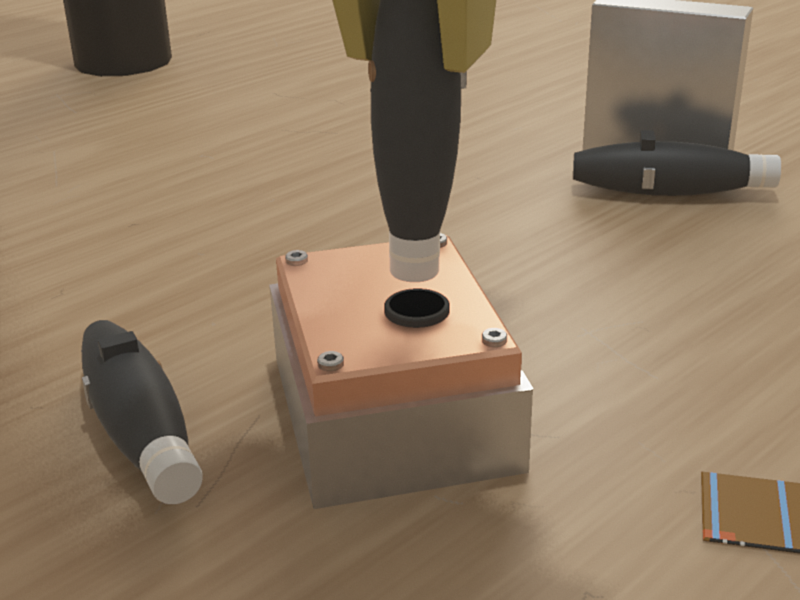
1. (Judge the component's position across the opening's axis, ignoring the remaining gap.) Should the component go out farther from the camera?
Yes
